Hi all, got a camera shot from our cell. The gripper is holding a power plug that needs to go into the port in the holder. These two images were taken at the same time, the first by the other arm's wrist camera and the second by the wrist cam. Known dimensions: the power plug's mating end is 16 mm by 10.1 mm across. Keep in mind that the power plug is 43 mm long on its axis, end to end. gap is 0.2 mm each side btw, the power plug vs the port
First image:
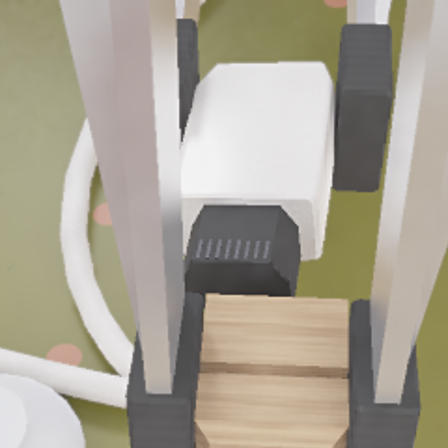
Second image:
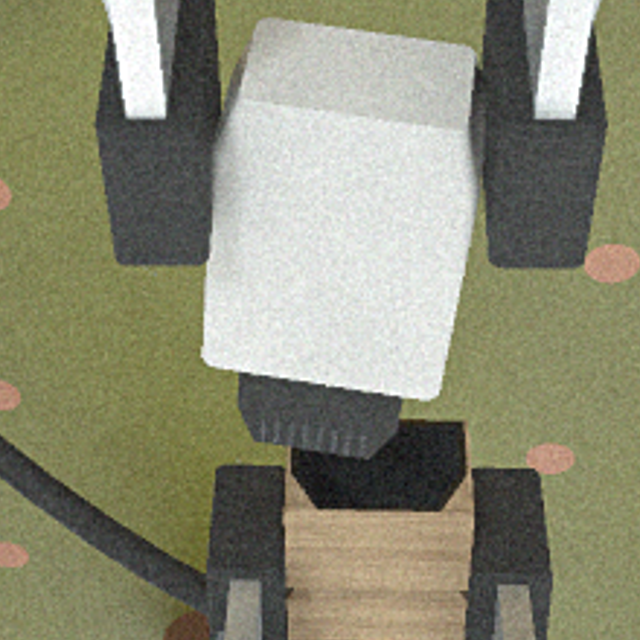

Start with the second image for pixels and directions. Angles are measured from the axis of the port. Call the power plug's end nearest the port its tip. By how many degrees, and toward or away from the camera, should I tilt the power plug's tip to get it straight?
3 degrees, toward the camera.
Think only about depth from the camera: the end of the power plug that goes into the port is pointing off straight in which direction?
Away from the camera
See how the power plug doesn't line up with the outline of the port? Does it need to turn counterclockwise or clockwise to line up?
counterclockwise
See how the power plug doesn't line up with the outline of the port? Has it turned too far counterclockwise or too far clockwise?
clockwise
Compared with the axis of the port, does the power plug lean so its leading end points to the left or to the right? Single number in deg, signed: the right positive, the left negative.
-5
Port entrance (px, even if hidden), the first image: x=275, y=328
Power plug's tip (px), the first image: x=234, y=286
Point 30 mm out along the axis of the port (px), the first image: x=282, y=185
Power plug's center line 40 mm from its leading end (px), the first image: x=269, y=104
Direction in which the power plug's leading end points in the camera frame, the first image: [-0.15, 0.84, -0.52]
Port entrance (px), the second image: x=378, y=464
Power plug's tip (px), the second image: x=317, y=412
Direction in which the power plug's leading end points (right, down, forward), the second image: [-0.05, 0.68, 0.73]
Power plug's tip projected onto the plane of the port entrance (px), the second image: x=318, y=463
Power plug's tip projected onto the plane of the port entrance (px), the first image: x=231, y=326
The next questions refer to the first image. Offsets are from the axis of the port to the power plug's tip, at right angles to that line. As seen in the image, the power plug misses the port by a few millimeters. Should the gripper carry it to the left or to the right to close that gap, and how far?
To the right, 6.1 mm
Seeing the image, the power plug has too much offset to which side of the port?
The left
